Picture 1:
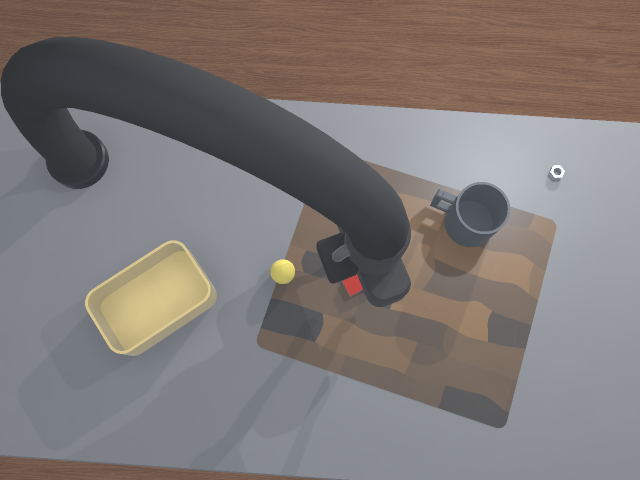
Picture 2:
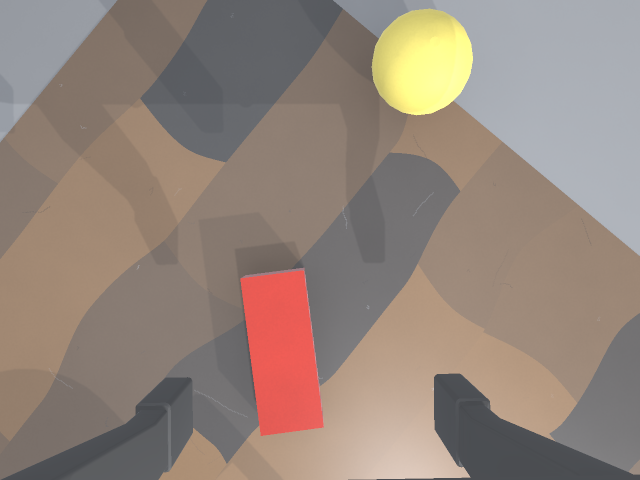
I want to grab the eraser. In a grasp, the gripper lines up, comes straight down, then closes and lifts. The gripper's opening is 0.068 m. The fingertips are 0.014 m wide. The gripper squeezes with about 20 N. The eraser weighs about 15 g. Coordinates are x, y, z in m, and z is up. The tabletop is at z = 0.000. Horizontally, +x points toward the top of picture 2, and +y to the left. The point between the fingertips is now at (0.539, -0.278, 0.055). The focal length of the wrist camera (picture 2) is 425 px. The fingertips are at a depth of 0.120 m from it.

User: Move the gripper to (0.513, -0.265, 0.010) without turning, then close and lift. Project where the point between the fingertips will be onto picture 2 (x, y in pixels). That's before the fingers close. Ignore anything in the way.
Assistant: (279, 425)

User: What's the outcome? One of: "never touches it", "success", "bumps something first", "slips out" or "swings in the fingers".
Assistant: success

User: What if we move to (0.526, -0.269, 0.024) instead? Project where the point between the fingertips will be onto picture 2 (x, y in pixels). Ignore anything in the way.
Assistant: (287, 406)

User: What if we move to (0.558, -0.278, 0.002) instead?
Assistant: (313, 305)

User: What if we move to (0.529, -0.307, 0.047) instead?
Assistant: (411, 427)

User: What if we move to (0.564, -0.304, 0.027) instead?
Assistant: (389, 299)

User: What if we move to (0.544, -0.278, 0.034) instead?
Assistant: (312, 362)

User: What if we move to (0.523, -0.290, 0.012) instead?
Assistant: (344, 402)
